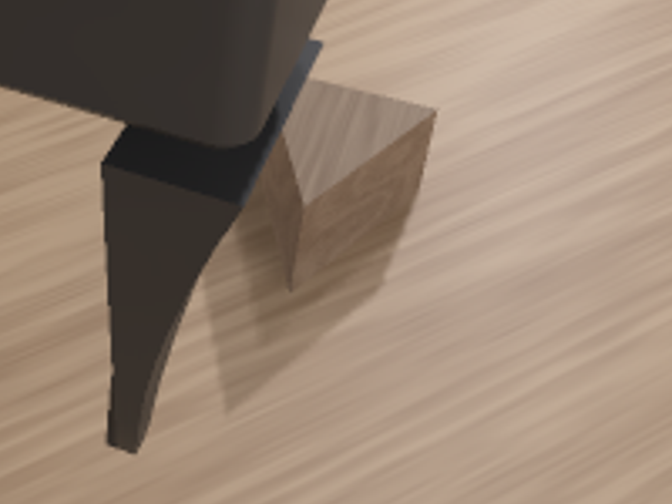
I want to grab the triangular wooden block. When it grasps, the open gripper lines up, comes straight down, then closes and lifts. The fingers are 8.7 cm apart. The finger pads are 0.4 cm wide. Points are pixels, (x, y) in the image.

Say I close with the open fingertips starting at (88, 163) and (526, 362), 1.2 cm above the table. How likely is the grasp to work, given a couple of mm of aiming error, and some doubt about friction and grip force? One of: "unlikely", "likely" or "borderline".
borderline
